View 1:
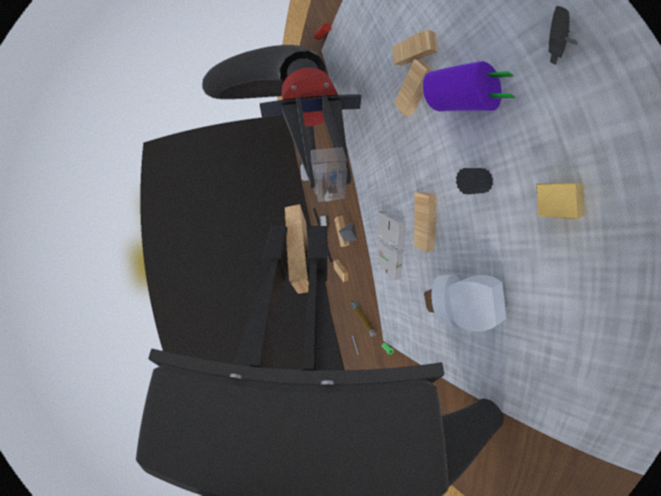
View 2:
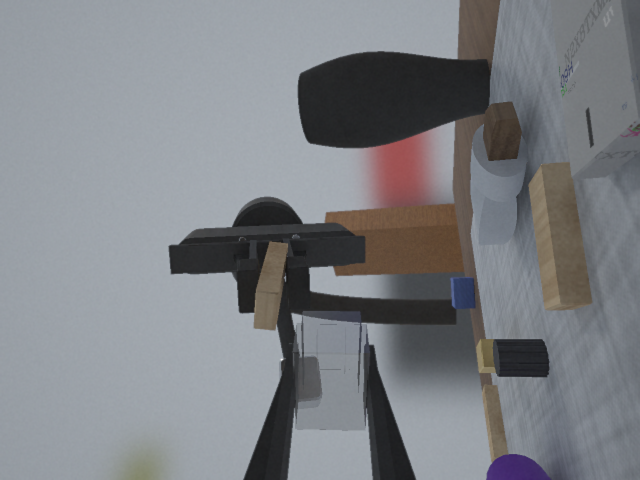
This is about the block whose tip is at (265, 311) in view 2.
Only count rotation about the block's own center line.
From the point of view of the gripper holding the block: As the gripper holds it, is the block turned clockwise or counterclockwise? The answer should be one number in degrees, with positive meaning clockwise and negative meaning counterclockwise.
-6
